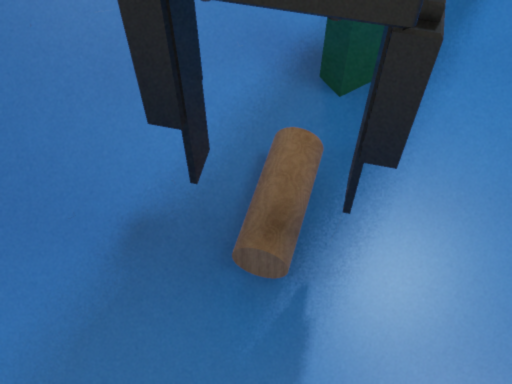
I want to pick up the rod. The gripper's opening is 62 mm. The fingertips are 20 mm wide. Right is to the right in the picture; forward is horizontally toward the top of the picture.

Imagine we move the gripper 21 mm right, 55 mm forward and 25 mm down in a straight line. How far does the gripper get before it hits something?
All the way
